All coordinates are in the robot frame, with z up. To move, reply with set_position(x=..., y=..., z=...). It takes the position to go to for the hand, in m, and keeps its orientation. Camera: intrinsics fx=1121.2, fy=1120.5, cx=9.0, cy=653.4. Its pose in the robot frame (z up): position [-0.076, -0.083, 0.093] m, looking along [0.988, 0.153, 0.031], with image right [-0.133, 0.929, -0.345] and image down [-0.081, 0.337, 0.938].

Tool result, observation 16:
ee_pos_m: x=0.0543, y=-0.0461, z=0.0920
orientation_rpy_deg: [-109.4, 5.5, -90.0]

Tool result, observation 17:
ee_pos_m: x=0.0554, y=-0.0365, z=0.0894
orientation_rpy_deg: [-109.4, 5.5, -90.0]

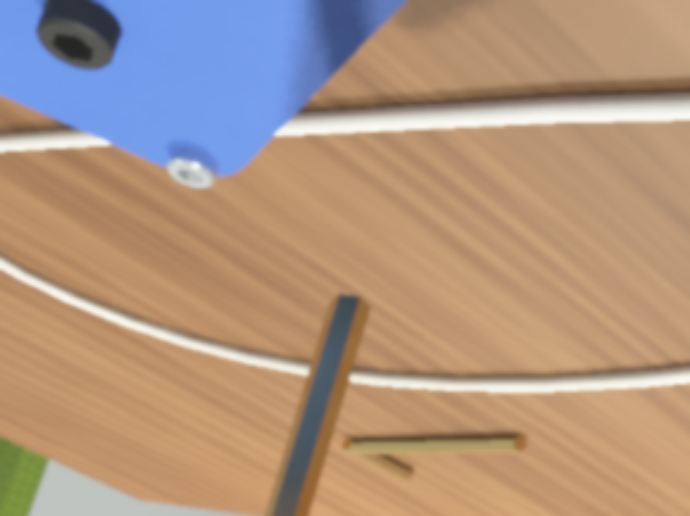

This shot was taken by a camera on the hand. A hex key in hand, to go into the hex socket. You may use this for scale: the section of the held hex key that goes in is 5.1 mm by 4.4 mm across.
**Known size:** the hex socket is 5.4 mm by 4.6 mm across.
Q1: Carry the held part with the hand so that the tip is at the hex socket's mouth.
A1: set_position(x=0.0474, y=-0.0795, z=0.0790)
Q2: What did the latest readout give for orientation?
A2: [-109.4, 5.5, -90.0]
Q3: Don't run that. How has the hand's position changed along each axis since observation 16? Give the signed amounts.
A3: x=0.0011, y=0.0096, z=-0.0026
